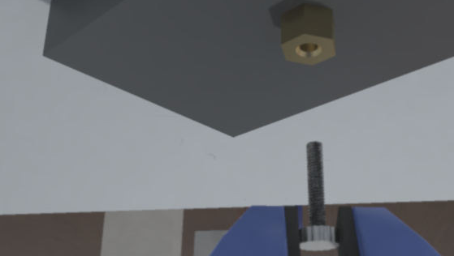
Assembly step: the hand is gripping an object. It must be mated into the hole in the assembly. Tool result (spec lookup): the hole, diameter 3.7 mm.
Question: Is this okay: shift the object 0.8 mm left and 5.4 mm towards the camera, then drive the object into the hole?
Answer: Not yet. That move goes the wrong way. Move the object 0.8 mm left and 5.4 mm away from the camera. Then guide it straight in.
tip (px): (314, 144)
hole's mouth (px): (308, 50)
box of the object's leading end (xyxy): [305, 140, 322, 147]
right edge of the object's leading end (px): (322, 143)
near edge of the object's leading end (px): (314, 140)
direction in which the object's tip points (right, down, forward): [-0.01, -0.94, 0.33]

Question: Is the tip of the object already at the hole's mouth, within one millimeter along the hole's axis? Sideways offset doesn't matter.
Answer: no
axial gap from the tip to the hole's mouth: 22.5 mm
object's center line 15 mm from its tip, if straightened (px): (315, 226)
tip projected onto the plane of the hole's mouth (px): (312, 34)
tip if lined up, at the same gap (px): (310, 155)
